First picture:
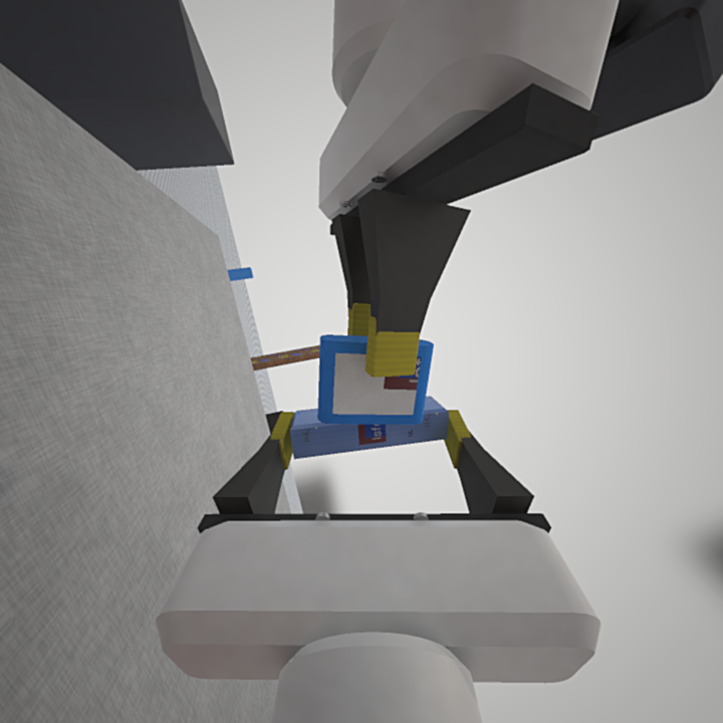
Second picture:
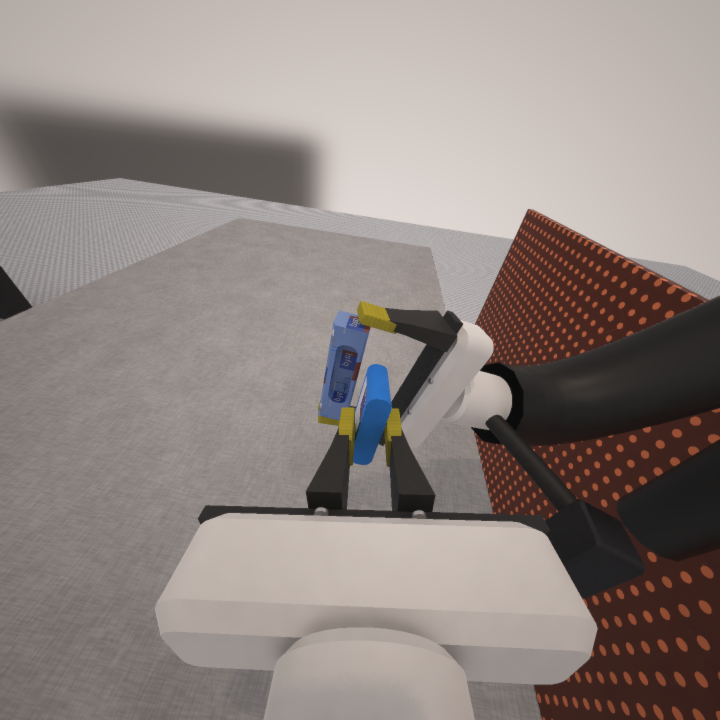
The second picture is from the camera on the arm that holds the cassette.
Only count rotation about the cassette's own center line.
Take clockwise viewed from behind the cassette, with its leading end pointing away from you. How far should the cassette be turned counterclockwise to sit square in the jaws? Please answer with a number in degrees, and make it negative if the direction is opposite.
14
